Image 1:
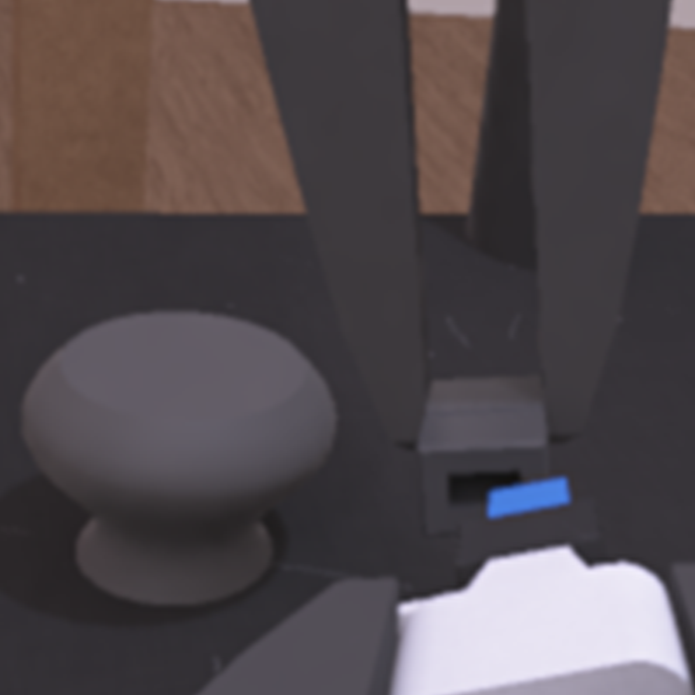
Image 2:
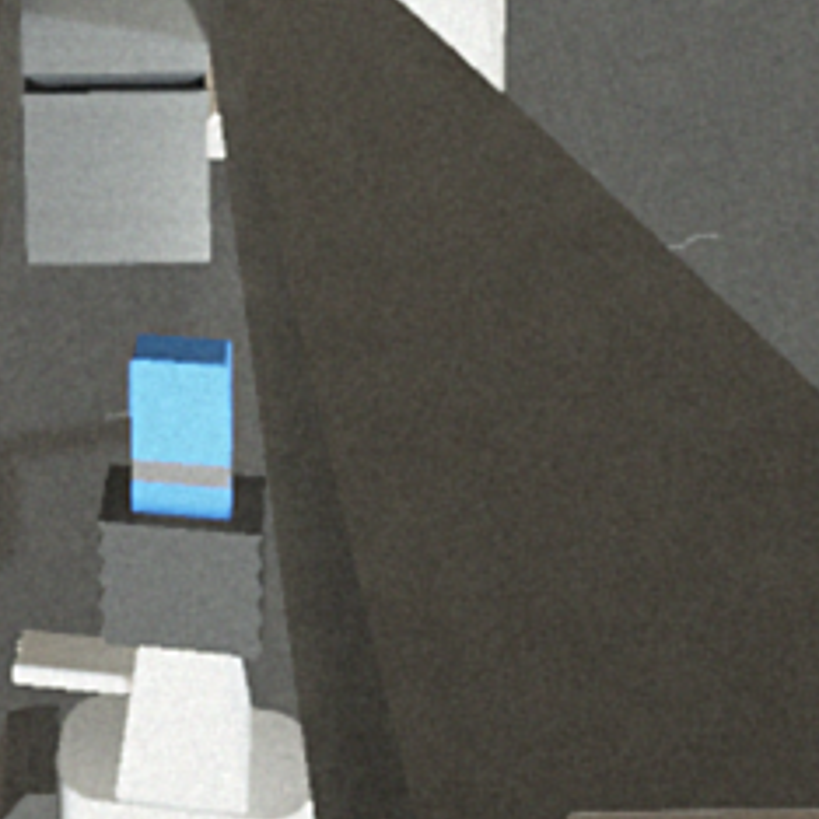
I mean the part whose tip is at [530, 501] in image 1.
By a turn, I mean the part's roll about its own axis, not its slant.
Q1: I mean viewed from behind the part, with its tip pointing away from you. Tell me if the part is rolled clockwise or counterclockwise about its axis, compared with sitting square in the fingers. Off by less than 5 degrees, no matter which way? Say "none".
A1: Counterclockwise
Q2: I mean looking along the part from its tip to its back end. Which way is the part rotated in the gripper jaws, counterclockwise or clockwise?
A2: Clockwise
